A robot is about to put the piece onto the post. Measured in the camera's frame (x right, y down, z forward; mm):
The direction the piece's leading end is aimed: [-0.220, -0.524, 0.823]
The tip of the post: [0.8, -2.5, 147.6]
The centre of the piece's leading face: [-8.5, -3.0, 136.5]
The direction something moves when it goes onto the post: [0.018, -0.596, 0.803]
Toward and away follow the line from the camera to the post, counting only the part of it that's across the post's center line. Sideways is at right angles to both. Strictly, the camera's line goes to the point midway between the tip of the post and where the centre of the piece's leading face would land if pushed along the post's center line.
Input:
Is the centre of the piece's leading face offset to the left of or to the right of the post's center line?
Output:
left
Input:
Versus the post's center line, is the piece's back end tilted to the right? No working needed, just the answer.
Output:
yes
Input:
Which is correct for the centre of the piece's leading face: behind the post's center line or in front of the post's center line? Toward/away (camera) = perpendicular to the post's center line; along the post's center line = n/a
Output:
in front
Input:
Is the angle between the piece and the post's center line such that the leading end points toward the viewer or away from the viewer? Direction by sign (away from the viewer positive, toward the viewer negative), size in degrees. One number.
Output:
5
